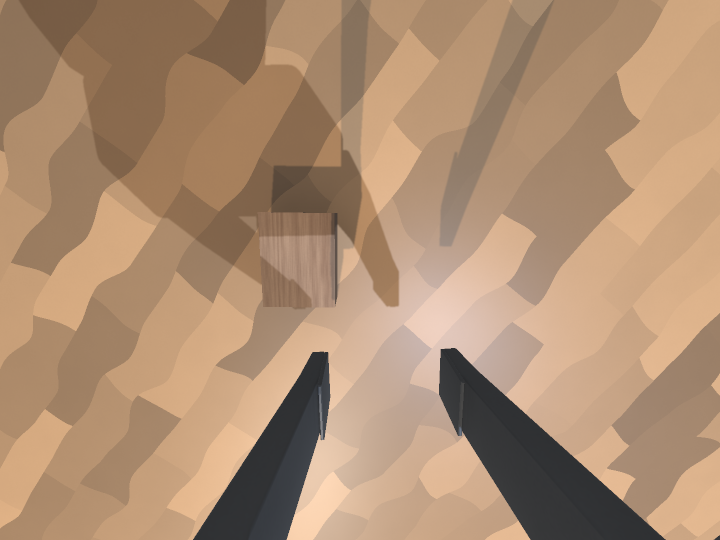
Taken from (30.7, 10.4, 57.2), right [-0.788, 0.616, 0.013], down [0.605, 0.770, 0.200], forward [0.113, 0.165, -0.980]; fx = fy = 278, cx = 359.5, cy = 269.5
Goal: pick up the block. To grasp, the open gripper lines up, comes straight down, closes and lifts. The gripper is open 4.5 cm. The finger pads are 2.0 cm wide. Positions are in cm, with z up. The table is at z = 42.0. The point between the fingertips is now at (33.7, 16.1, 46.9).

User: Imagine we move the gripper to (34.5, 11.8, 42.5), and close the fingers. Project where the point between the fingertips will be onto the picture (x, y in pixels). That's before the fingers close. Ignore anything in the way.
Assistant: (317, 278)

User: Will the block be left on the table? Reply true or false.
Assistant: true

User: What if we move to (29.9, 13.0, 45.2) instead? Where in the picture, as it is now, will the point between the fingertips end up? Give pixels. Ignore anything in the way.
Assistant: (406, 251)
